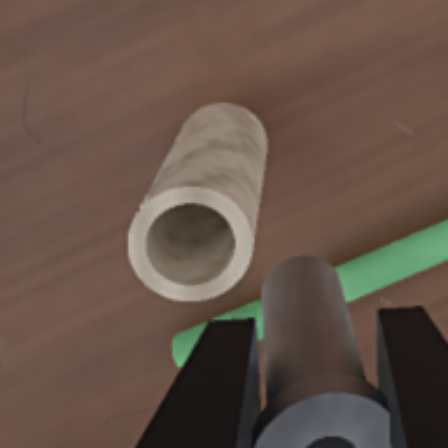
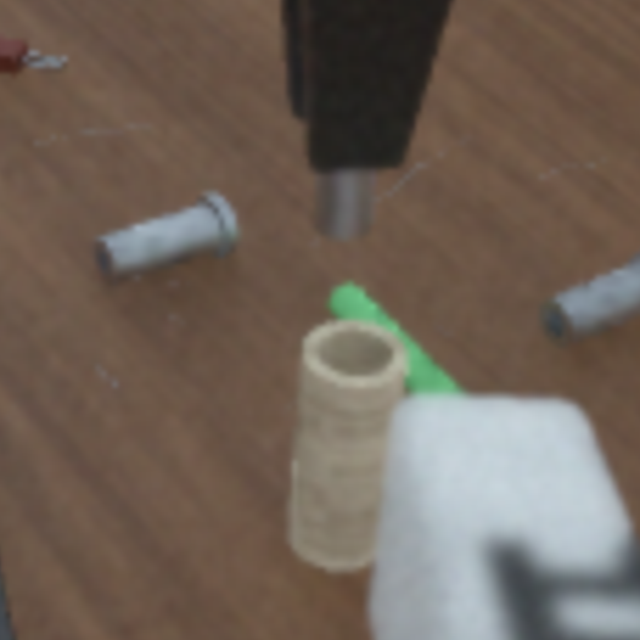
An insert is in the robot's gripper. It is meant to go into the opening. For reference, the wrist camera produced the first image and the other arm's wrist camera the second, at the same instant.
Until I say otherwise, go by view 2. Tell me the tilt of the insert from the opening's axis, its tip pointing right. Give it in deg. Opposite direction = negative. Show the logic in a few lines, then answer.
Tip at (342, 224)
10 mm back along its center line: (346, 156)
If it were straight, that would be at (347, 160)
The difference has a component of 2.1 px left
At about 7.91 px/mm, that's 2.1 / 7.91 = 0.3 mm
Its tail end leans asin(0.3 / 10) = 2° that way, so its tip points right
=> 2
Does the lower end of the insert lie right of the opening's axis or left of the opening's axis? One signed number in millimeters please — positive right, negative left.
-3.2
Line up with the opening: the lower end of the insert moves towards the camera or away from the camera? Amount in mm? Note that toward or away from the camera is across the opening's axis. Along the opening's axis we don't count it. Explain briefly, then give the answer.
View 2: tip at (342, 224), opening at (354, 352)
View 1: tip at (301, 293), opening at (190, 244)
Let g be the gap along the axis, d the offset away from view 2's camera, and s the offset to the right in view 2
s ≈ -3.2 mm
In view 2 it looks 16.3 mm out along the axis: 0.79 g + 0.62 d = 16.3
In view 1 it looks 11.4 mm across the axis (right is positive): 1.0 d + 0.09 s = 11.4
Solving: g = 11.5 mm, d = 11.7 mm
=> Towards, 11.7 mm
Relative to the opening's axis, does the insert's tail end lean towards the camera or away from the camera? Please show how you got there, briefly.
If it were straight, the insert would be seen about 55° from end-on
It's seen about 60° from end-on
Its tail end leans 60 - 55 = 5° away from the camera, so its tip points towards the camera
=> Away
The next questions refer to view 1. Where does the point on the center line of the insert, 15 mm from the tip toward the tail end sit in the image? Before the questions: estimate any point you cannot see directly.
(318, 399)
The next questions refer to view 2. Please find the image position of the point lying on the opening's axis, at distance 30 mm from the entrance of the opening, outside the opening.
(374, 157)
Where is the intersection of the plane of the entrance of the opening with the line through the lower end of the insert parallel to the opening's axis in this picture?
(335, 295)
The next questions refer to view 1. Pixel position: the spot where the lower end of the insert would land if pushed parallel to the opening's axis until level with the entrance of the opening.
(302, 237)
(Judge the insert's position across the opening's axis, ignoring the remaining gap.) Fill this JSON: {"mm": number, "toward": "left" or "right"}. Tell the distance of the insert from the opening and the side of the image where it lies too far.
{"mm": 11.9, "toward": "right"}
